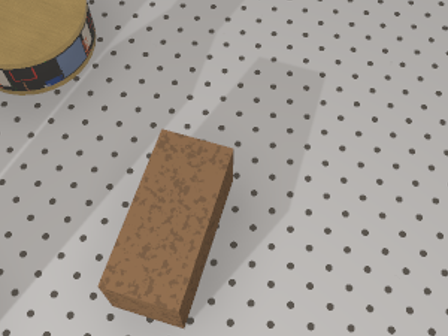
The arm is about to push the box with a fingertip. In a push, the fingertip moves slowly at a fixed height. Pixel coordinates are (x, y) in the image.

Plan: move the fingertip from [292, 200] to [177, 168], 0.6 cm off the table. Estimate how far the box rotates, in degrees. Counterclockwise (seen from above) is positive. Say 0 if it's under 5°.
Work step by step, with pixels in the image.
In the image, it goes mostly left.
The center of mass is at [172, 227]. Projected to the push's height, it's at [175, 236].
The push's line passes above the center of mass.
Pushing left, above the center of mass, turns it counterclockwise.
Answer: 46
